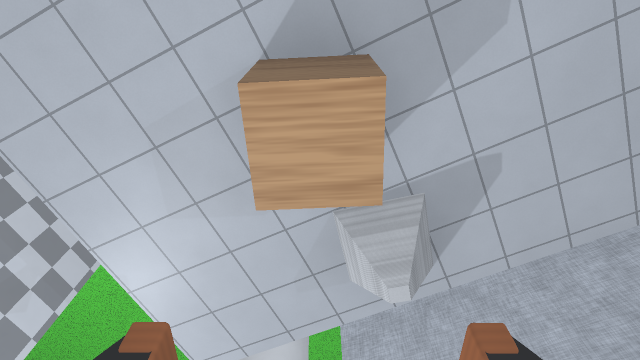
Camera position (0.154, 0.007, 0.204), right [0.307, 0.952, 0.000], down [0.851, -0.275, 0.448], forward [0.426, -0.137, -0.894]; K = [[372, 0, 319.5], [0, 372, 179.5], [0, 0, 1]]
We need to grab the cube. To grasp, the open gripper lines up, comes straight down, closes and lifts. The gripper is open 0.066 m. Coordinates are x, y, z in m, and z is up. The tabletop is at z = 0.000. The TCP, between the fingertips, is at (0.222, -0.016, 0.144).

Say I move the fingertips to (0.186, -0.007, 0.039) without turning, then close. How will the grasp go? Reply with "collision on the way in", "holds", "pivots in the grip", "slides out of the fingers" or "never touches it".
holds
